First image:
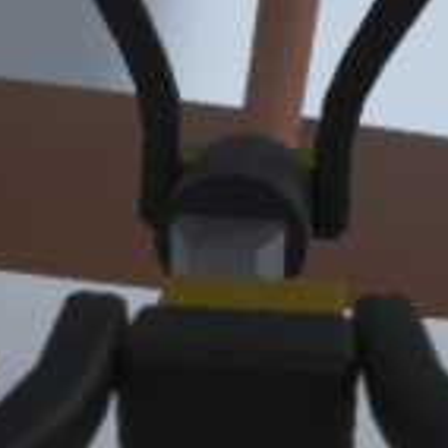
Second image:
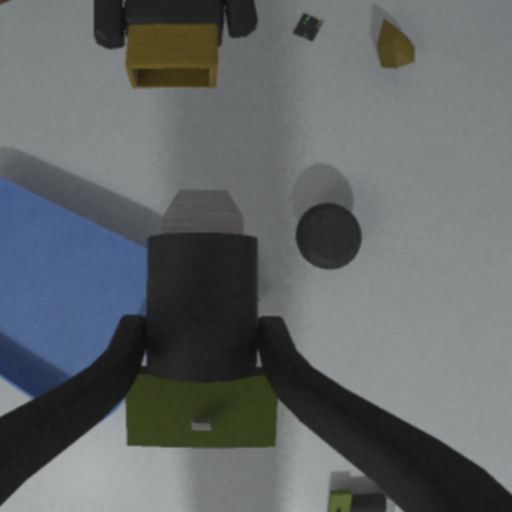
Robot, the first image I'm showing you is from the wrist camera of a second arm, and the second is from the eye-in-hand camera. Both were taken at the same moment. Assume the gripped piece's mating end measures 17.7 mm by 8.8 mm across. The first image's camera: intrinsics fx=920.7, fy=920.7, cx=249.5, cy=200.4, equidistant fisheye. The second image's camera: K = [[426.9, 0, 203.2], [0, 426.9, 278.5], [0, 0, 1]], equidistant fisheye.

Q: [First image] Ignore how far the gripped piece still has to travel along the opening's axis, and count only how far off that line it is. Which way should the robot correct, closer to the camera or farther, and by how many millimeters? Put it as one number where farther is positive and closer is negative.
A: -5.3 mm
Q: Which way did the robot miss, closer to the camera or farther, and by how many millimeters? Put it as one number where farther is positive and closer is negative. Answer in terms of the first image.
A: +5.3 mm
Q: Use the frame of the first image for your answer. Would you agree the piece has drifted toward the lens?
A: No
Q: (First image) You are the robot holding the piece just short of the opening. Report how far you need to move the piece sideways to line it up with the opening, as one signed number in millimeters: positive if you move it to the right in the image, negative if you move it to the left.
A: +6.5 mm
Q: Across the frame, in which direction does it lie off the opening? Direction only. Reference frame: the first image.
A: left
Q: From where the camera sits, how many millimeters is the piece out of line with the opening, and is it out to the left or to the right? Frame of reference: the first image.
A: 6.5 mm, to the left
